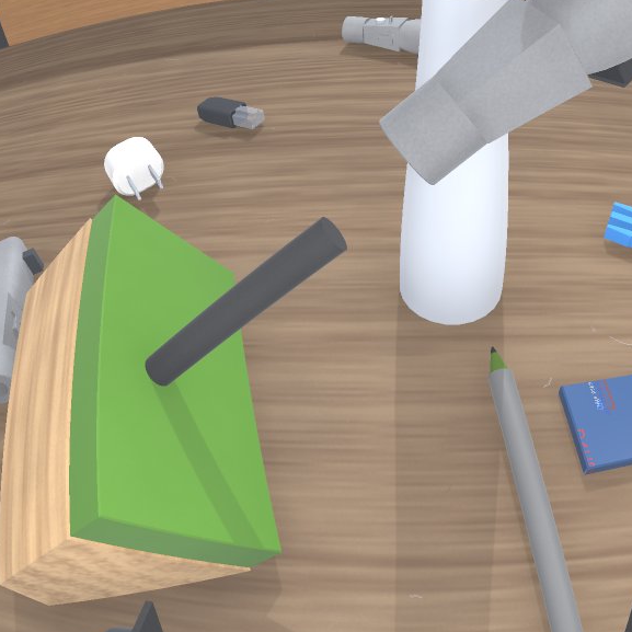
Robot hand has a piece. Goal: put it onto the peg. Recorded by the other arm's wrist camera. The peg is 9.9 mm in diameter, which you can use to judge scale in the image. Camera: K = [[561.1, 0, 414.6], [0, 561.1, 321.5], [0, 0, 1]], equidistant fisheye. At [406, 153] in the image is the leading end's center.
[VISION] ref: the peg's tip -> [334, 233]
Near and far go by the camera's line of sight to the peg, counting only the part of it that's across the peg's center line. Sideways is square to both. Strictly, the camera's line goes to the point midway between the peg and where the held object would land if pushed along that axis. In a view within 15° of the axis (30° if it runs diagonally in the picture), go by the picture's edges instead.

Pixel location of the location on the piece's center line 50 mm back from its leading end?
[575, 23]
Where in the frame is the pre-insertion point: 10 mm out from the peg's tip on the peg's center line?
[367, 209]
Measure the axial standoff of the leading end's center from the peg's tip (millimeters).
25.2 mm
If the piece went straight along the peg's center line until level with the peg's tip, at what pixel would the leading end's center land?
[321, 215]
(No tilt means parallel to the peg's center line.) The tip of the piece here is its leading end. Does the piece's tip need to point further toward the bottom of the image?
No
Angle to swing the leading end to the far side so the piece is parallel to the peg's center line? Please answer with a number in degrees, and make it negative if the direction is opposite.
-1
